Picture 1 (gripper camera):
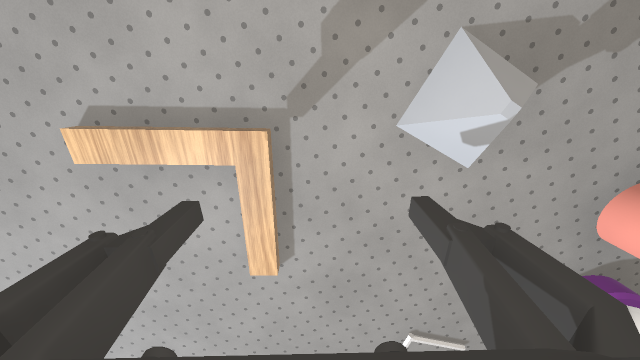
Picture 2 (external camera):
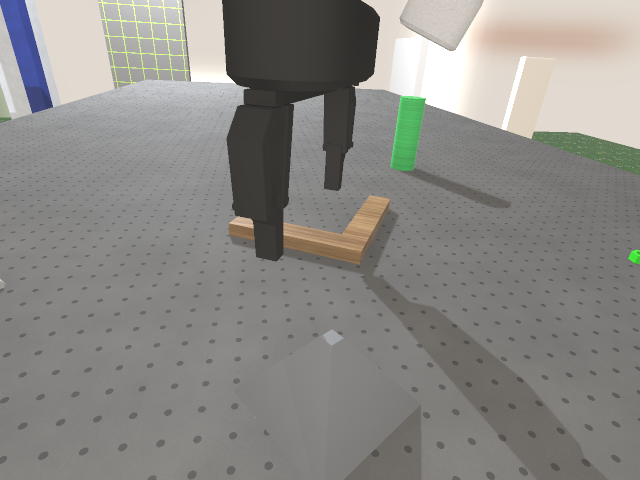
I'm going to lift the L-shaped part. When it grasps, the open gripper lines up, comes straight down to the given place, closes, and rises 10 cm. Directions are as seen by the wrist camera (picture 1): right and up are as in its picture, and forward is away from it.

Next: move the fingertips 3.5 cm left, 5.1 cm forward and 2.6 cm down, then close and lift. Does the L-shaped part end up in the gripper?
Yes.
